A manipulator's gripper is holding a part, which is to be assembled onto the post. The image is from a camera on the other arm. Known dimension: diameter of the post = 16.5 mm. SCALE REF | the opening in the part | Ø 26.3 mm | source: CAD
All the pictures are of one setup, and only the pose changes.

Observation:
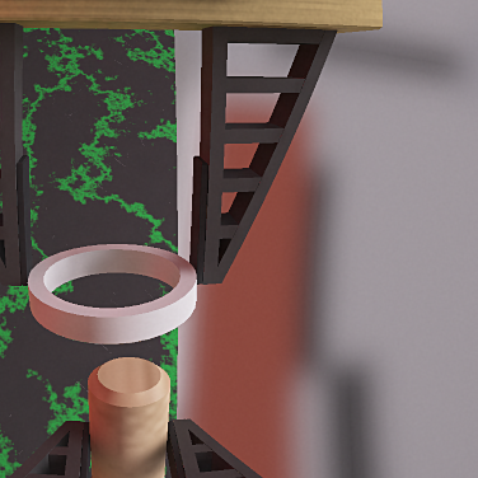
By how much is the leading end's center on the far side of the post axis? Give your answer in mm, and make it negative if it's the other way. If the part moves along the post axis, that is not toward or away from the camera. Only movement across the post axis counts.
+5.1
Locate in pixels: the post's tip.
(129, 374)
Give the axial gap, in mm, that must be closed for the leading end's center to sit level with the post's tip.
14.9 mm

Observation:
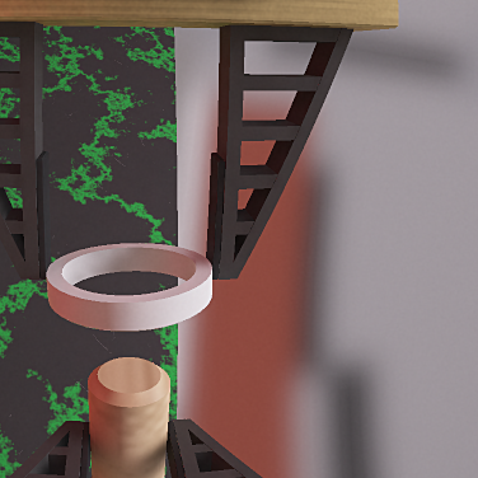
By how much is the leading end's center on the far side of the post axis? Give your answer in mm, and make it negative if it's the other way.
+6.7
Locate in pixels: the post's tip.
(129, 374)
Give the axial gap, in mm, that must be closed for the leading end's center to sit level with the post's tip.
15.5 mm

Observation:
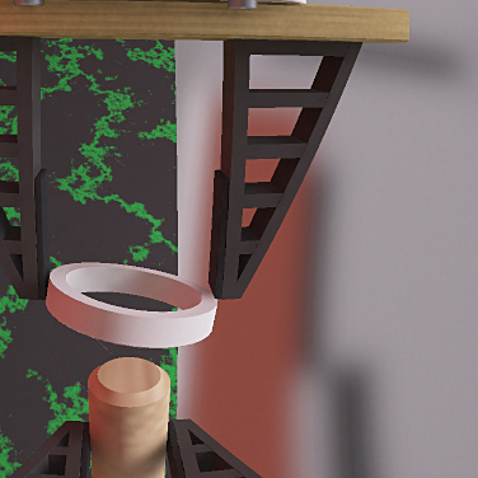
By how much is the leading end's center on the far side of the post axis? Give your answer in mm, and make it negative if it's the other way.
+2.8
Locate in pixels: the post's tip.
(129, 374)
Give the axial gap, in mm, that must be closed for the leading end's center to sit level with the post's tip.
13.2 mm

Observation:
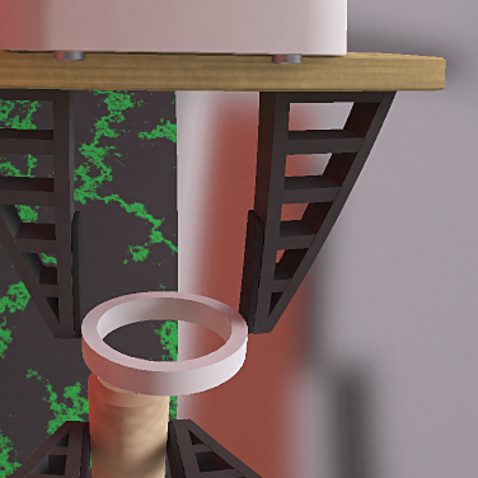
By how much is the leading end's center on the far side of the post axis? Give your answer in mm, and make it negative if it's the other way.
+2.7
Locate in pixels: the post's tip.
(129, 374)
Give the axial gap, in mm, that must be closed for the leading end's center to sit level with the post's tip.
4.6 mm

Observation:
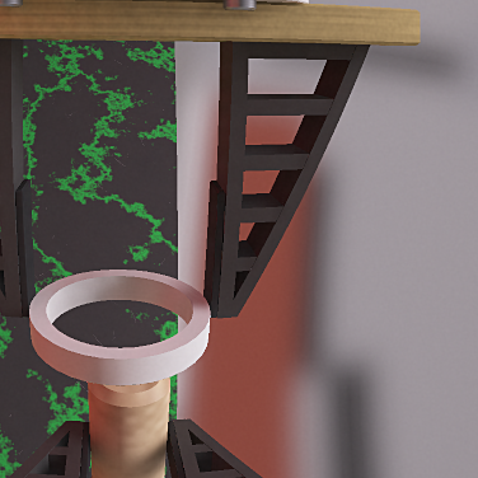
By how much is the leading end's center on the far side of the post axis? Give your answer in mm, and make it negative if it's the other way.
-2.7
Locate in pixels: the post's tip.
(129, 374)
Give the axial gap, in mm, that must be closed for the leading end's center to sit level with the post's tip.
12.1 mm

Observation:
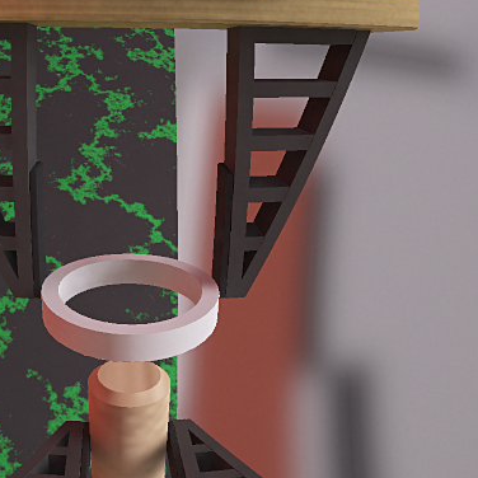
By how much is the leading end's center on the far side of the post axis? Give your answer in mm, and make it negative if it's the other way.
0.0
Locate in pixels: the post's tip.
(129, 374)
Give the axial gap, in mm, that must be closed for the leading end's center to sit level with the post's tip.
14.8 mm

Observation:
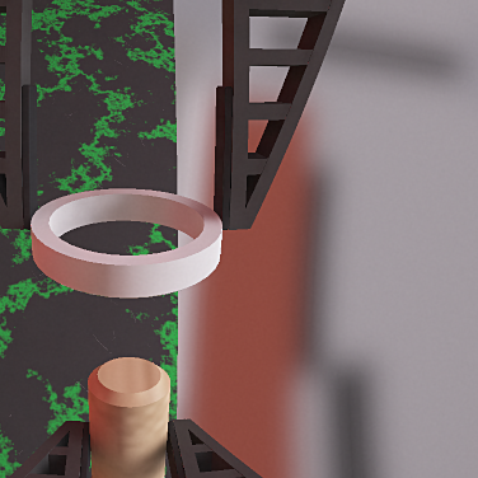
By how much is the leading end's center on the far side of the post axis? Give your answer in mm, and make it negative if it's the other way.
-2.2
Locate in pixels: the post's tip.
(129, 374)
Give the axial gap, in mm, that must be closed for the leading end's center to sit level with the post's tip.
29.3 mm

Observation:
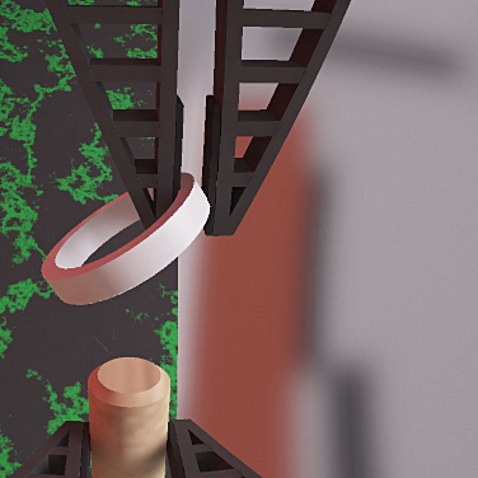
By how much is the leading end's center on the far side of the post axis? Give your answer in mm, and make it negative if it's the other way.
+1.9
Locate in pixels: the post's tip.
(129, 374)
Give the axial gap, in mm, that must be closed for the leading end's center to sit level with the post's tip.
28.0 mm
